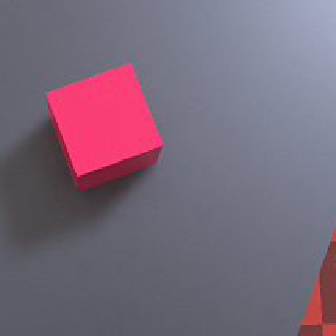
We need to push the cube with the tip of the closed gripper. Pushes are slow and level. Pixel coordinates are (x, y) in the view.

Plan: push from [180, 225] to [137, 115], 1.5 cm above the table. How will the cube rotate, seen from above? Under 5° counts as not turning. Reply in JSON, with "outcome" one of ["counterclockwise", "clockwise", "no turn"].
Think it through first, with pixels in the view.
In the view, it goes mostly up.
The center of mass is at [103, 129].
The push's line passes right of the center of mass.
Pushing up, right of the center of mass, turns it counterclockwise.
Answer: {"outcome": "counterclockwise"}
